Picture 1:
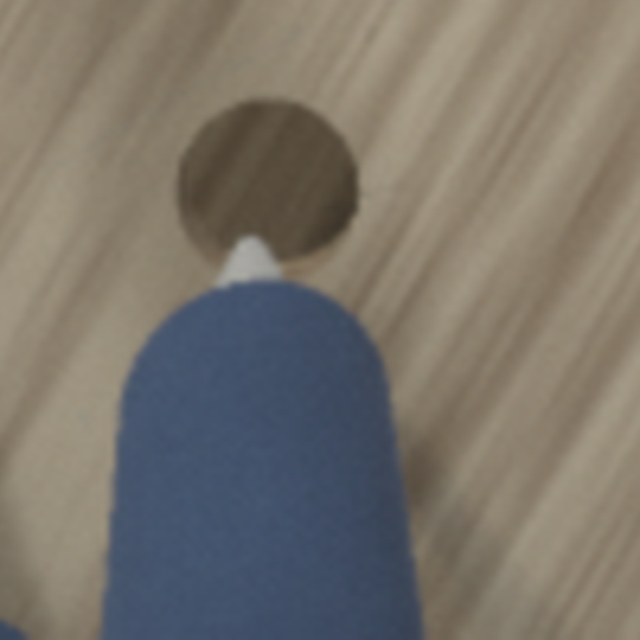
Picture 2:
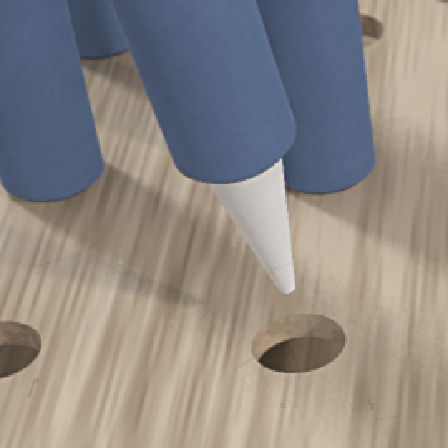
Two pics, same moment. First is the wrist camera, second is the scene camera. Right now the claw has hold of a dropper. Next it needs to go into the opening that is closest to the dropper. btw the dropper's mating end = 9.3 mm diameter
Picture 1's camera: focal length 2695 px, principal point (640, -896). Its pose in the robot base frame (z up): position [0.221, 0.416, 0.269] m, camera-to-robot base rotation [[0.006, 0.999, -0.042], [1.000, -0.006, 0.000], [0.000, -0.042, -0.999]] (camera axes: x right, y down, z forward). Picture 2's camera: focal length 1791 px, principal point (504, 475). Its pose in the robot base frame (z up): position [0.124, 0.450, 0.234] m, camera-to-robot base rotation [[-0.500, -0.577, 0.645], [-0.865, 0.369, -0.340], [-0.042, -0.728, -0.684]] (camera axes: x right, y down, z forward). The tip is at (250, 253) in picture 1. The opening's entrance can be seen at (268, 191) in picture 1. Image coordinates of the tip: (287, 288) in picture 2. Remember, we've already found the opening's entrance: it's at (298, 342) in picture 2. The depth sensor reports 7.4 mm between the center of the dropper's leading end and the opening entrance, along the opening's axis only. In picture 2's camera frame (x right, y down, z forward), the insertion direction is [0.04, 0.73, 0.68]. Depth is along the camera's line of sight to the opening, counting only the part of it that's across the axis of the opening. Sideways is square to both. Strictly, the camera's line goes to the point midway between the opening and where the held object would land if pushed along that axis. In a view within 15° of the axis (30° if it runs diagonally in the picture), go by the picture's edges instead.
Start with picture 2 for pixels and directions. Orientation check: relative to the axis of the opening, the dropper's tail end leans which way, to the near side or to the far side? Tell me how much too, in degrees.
2° to the near side
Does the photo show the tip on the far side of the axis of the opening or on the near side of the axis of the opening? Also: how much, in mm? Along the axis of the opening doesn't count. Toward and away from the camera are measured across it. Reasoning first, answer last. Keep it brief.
Picture 2: tip at (287, 288), opening at (298, 342)
Picture 1: tip at (250, 253), opening at (268, 191)
Let g be the gap along the axis, d the offset away from picture 2's camera, and s the offset to the right in picture 2
s ≈ -0.3 mm
In picture 2 it looks 6.3 mm out along the axis: 0.79 g + 0.62 d = 6.3
In picture 1 it looks 3.4 mm out along the axis: 0.36 g + 0.93 d + 0.03 s = 3.4
Solving: g = 7.3 mm, d = 0.8 mm
=> 0.8 mm to the far side
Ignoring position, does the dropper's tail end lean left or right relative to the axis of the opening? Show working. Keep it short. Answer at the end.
Tip at (287, 288)
30 mm back along its center line: (208, 69)
If it were straight, that would be at (250, 54)
The difference has a component of 44.3 px left
At about 9.83 px/mm, that's 44.3 / 9.83 = 4.5 mm
Its tail end leans asin(4.5 / 30) = 9° that way, so its tip points right
=> left
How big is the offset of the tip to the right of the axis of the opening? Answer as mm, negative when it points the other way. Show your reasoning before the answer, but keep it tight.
Tip at (287, 288), opening at (298, 342)
Gap along the axis ≈ 7.4 mm
Pushed straight in, it lands at (295, 338)
Its miss has a component of 2.5 px left
Scale that way ≈ 8.6 px/mm
Offset = 2.5 / 8.6 = 0.3 mm
=> -0.3
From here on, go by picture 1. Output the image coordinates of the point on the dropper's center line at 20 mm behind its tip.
(255, 409)
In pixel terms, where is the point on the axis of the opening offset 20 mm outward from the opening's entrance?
(215, 327)
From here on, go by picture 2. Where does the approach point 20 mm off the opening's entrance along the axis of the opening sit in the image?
(276, 199)
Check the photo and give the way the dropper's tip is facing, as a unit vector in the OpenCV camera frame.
[0.18, 0.67, 0.72]
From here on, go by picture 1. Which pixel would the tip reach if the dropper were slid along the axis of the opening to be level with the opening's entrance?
(267, 206)
